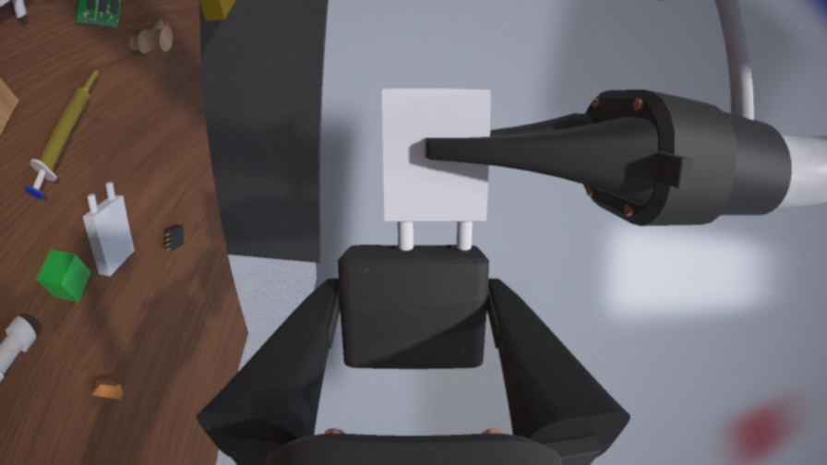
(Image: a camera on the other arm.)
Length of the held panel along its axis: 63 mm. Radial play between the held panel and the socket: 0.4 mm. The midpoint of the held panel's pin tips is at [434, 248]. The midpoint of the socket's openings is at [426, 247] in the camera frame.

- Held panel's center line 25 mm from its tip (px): [435, 188]
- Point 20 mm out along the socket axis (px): [426, 200]
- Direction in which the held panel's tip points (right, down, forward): [0.00, 0.95, 0.32]
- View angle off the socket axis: 79°
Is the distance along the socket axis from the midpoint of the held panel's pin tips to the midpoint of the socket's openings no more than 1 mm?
Yes
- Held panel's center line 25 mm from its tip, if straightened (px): [435, 187]
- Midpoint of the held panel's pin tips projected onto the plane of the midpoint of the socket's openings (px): [434, 249]
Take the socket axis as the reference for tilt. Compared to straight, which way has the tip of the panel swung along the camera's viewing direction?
Away from the camera
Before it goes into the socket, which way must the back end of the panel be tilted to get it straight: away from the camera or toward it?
The back end must be tilted 10° away from the camera.
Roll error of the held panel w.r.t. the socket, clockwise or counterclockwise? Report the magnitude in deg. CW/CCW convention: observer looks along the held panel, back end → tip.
0°
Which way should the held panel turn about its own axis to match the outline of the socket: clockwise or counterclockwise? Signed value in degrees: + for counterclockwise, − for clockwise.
0
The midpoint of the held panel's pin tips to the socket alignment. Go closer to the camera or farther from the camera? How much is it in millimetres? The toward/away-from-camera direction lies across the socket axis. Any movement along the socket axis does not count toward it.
5 mm farther
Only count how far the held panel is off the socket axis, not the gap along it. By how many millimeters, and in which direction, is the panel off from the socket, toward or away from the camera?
5 mm toward the camera
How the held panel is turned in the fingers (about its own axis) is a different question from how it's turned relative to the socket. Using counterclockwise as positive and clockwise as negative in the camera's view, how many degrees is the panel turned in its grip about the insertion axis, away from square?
-3°
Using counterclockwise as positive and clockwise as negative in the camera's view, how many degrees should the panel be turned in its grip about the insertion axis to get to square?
+3°
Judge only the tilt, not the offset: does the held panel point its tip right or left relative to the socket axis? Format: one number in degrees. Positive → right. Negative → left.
0
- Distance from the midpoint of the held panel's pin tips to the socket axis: 6 mm
